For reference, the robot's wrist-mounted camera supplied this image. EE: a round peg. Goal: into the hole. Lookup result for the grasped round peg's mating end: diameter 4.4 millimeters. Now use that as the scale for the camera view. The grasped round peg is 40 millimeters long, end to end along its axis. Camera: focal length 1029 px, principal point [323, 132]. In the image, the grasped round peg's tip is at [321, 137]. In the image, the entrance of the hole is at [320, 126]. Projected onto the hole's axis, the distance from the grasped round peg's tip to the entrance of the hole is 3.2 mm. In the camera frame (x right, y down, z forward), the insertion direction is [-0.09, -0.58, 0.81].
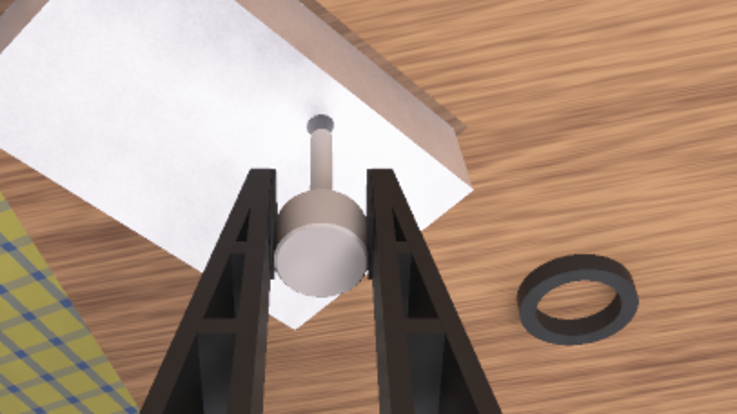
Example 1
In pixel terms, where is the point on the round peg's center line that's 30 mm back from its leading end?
[321, 227]

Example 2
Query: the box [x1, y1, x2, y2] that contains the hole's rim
[306, 115, 334, 137]

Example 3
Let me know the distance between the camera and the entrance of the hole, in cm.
21.1 cm

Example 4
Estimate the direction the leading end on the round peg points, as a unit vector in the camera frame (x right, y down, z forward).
[0.00, -0.53, 0.85]

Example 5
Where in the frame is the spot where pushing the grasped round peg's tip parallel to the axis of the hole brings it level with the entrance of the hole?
[320, 128]

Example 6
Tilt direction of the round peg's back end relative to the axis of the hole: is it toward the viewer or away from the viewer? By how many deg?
toward, 4.6°

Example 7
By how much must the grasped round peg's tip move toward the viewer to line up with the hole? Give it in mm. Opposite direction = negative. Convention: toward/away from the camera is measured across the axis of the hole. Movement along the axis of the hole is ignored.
+1

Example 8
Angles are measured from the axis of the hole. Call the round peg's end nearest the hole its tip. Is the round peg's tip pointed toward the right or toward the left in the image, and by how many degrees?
Toward the right, 4.5°

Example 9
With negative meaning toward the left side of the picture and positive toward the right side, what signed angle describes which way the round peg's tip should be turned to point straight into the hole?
-4.5°
